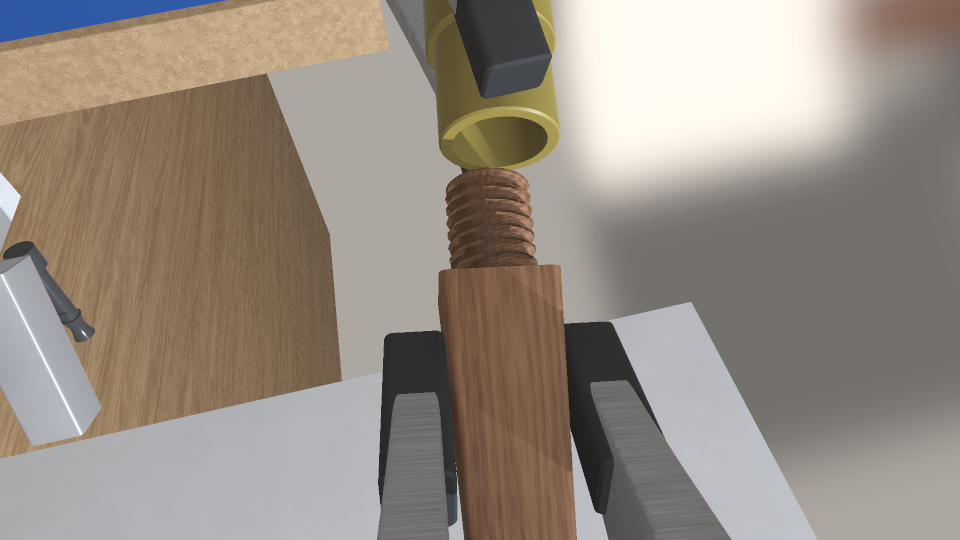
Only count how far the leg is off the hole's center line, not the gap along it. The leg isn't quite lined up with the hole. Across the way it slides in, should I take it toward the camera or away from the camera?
toward
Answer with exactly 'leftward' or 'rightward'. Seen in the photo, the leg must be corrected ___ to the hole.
rightward
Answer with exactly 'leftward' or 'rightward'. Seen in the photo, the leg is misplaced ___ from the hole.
leftward
